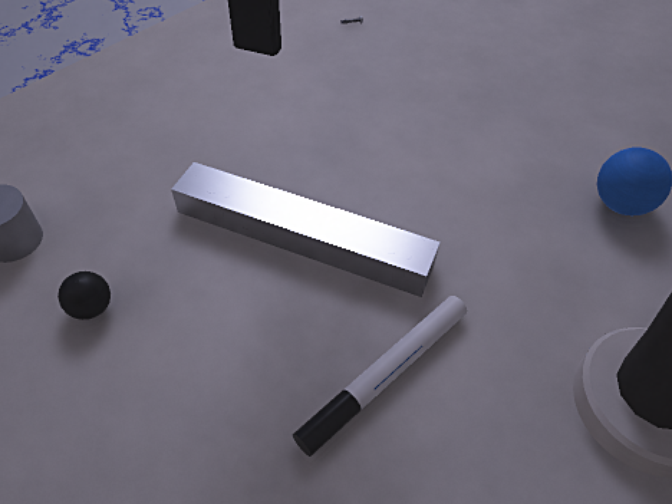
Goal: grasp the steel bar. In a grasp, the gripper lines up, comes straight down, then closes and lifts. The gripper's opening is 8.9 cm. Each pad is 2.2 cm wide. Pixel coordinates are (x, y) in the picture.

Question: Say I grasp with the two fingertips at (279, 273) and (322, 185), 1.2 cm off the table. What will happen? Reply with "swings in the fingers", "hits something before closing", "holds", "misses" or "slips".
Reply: holds
